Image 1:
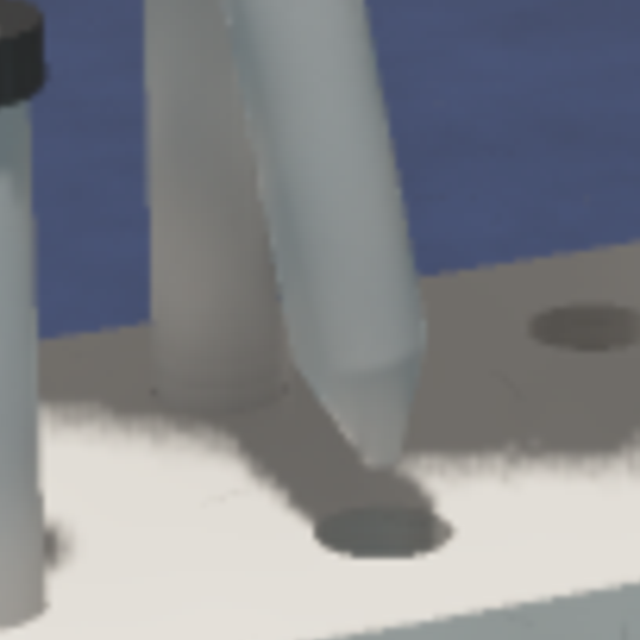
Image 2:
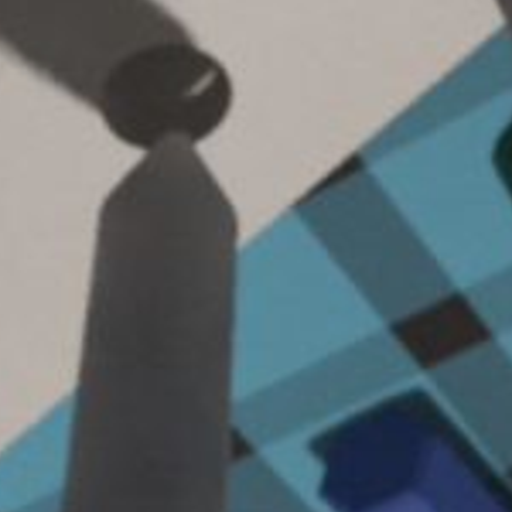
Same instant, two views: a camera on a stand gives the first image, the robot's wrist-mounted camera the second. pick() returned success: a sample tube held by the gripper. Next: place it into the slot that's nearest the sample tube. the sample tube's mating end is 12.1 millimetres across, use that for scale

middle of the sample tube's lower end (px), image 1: (382, 461)
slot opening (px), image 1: (383, 532)
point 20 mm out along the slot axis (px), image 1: (380, 323)
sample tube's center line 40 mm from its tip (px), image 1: (300, 36)
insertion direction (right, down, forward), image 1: [0.04, 0.93, 0.36]
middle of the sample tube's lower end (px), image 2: (174, 144)
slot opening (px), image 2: (166, 99)
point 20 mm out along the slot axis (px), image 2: (193, 238)
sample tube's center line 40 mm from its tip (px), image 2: (145, 488)
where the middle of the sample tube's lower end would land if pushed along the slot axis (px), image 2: (166, 99)
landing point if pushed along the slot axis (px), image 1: (383, 532)
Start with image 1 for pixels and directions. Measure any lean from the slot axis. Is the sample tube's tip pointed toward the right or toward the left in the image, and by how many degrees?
Toward the right, 10°
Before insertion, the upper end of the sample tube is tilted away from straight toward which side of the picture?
Left
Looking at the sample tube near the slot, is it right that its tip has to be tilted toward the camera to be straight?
No
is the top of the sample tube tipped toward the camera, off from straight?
no
